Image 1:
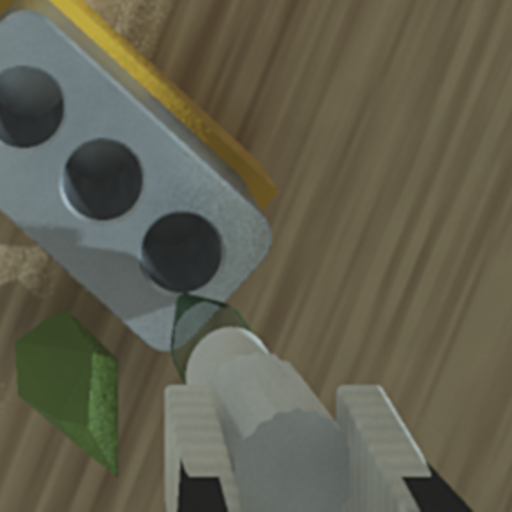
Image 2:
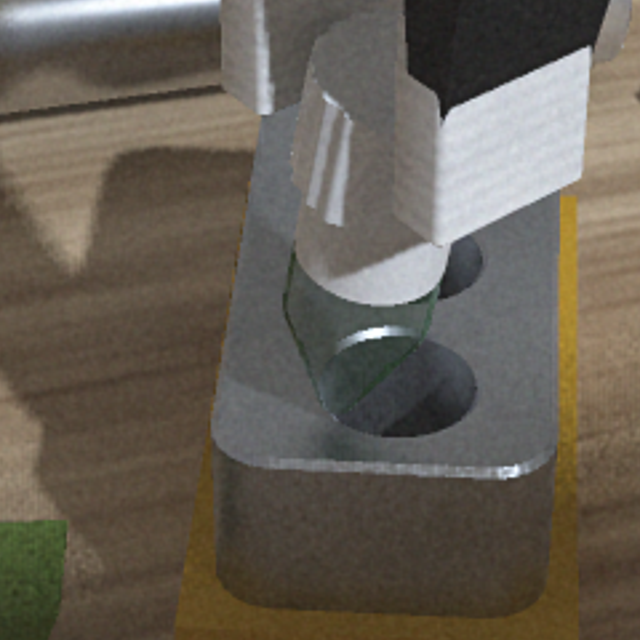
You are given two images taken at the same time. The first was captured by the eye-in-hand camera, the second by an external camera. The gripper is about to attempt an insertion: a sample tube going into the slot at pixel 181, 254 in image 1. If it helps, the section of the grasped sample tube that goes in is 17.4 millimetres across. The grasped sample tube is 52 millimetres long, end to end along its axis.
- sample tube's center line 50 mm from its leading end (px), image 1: (287, 468)
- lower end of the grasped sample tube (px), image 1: (184, 302)
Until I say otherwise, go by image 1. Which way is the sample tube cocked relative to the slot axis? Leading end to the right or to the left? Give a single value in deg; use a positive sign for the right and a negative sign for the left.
-11
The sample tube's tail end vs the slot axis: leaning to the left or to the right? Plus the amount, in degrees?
right, 11°
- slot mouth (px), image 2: (398, 380)
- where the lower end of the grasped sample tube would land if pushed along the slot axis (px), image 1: (183, 296)
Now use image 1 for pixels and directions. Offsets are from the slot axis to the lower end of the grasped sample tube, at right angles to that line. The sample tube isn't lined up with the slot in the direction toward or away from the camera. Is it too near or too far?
Too far
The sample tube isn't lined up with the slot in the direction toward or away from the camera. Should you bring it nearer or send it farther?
Nearer
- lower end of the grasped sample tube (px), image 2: (335, 400)
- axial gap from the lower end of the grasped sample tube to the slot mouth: 2.4 mm
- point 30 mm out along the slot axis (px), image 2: (402, 183)
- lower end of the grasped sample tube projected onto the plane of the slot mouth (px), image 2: (335, 415)
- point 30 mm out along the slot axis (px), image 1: (205, 336)
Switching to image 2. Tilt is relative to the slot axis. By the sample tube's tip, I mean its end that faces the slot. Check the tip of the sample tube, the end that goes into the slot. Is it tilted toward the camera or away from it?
Away from it
